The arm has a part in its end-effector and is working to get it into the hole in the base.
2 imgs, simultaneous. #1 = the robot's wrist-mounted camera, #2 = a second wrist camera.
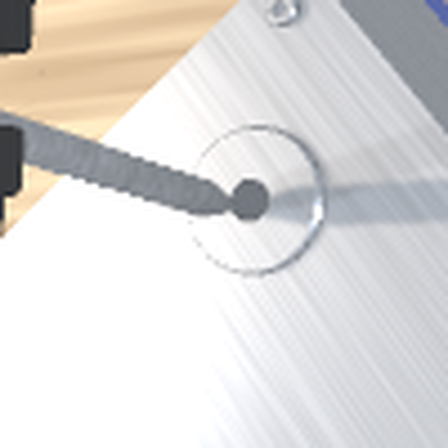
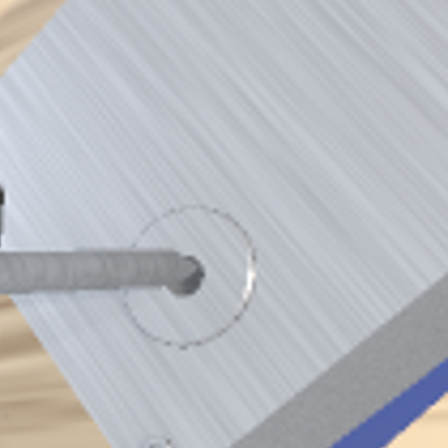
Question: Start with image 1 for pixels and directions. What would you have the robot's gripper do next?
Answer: Tilt the part's tail end 7 degrees down in the image, pivoting on its tip. Move the part 1.2 mm up in the image and 1.6 mm towards the camera. Then guide it straight in.
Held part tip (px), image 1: [235, 208]
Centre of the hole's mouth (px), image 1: [249, 200]
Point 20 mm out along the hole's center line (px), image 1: [152, 191]
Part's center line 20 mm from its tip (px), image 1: [141, 178]
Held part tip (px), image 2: [196, 267]
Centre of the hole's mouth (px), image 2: [184, 276]
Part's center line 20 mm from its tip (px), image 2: [114, 269]
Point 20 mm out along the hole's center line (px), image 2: [103, 258]
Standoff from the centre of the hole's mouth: 0.2 mm
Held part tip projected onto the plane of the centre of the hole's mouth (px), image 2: [196, 267]
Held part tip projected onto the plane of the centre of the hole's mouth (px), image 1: [236, 208]

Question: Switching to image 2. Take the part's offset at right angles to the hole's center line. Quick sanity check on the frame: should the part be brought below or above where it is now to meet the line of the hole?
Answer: Below
